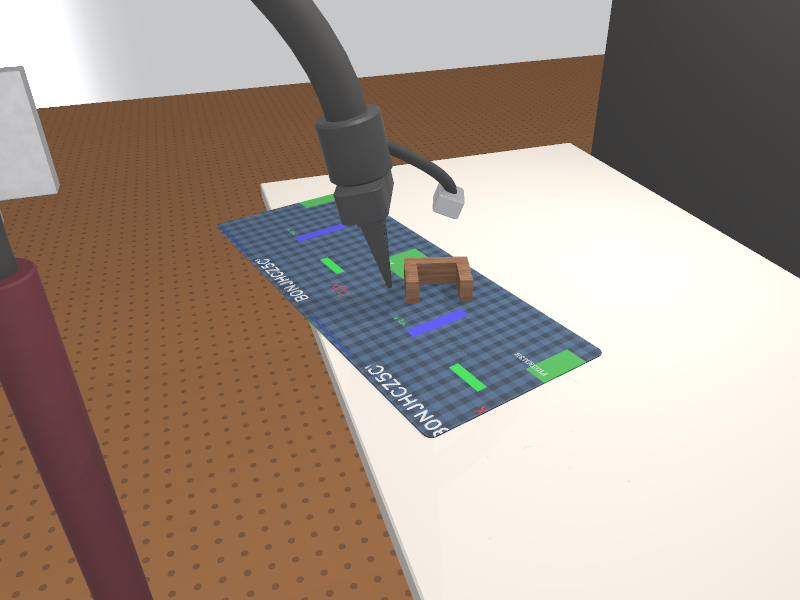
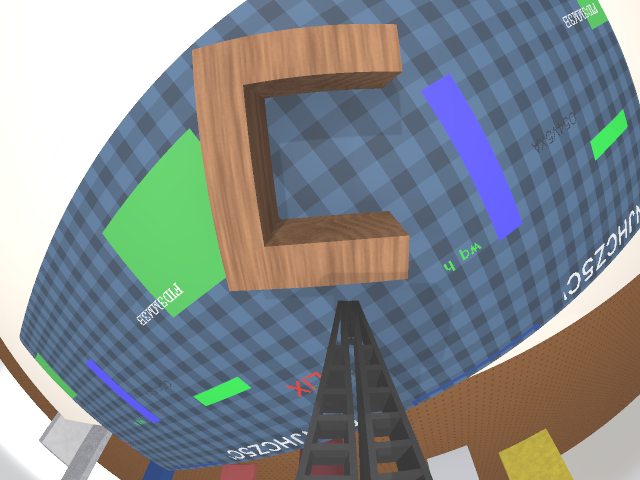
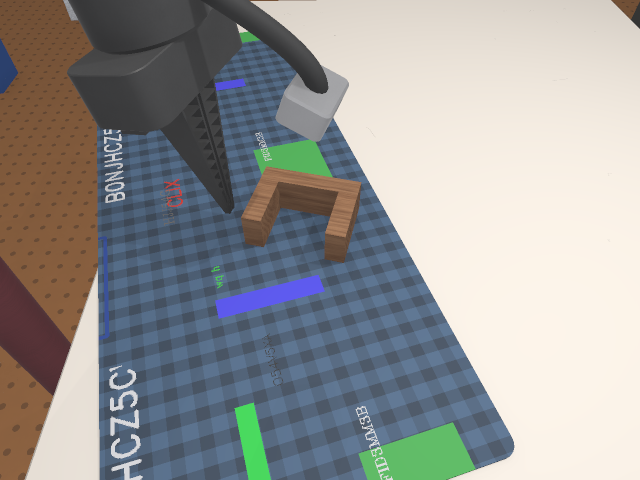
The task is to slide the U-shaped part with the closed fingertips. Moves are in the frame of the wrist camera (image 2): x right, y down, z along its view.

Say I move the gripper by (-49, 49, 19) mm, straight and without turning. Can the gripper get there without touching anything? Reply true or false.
true
